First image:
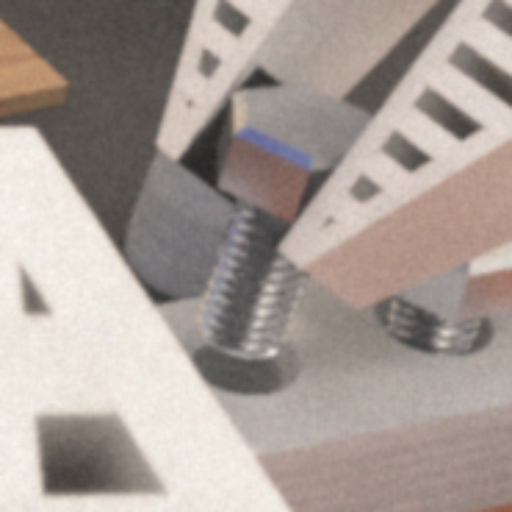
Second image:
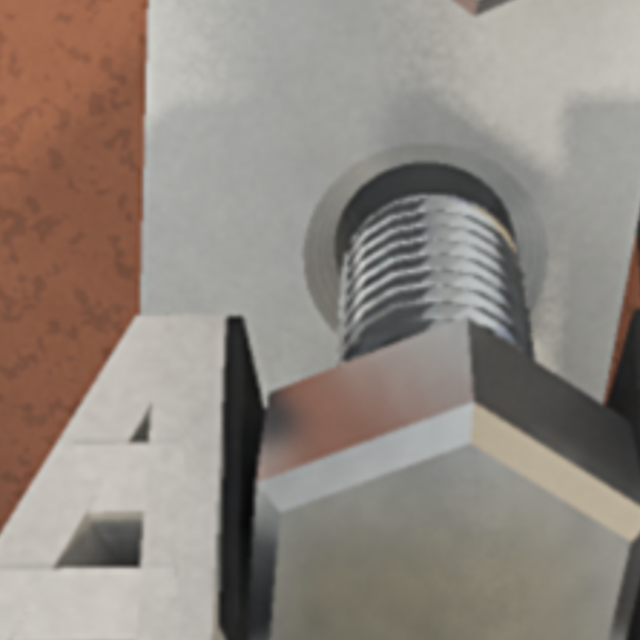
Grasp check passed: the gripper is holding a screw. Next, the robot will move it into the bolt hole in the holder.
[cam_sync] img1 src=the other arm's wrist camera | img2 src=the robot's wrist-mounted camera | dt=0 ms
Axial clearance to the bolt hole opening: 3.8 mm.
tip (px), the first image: (239,335)
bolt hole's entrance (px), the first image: (239,357)
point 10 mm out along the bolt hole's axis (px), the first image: (254,298)
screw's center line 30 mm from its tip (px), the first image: (300,145)
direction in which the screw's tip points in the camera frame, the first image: [-0.12, 0.80, 0.59]
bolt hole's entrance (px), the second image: (425,260)
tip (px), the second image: (431,273)
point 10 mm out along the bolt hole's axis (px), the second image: (428,324)
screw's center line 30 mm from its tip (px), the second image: (442,556)
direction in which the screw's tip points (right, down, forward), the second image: [-0.02, -0.57, 0.82]
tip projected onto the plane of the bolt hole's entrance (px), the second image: (430,250)
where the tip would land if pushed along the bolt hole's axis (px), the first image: (233,357)

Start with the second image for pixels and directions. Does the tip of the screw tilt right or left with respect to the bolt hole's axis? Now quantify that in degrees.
right, 0.3°

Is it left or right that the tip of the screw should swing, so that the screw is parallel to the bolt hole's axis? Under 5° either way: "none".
none

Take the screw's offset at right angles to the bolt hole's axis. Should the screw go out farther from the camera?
Yes

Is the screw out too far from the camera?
No

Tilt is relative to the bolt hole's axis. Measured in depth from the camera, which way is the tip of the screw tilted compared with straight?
Toward the camera

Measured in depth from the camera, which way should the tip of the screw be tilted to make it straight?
Away from the camera

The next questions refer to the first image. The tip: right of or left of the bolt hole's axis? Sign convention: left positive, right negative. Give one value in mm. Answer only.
0.7

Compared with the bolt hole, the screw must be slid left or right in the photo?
Right
